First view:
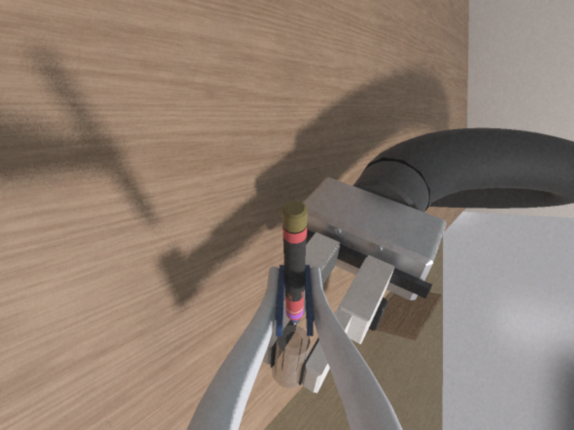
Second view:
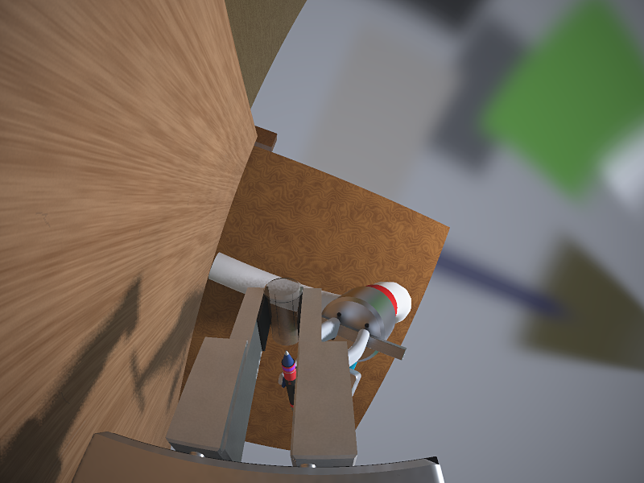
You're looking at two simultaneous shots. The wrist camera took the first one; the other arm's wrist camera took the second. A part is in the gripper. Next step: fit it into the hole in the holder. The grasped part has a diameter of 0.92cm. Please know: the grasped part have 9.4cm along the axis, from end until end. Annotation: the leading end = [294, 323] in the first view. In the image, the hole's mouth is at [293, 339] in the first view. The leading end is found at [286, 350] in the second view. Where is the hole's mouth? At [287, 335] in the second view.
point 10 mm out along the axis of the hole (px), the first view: [295, 329]
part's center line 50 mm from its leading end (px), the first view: [294, 274]
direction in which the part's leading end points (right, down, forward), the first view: [0.01, 0.68, 0.73]
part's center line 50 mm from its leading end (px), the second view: [292, 385]
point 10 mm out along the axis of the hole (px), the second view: [288, 346]
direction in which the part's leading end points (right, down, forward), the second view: [0.00, -0.83, -0.56]
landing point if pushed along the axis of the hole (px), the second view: [284, 336]
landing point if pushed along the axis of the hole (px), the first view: [292, 336]
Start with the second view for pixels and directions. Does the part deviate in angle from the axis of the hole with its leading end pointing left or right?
left
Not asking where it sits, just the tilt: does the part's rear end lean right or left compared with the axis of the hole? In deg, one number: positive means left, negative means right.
-1.5
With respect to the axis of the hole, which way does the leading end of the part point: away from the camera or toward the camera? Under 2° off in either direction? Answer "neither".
toward
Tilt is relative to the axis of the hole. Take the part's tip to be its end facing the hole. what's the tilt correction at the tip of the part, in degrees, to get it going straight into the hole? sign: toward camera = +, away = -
-9.8°
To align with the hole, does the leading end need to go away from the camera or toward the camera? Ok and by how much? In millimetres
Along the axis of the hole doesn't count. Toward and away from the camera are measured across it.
away, 1.2 mm
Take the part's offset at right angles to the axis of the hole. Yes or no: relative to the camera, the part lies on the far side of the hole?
No
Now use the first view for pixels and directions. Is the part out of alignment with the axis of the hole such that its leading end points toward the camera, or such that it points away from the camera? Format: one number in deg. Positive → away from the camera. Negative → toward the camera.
+9.2
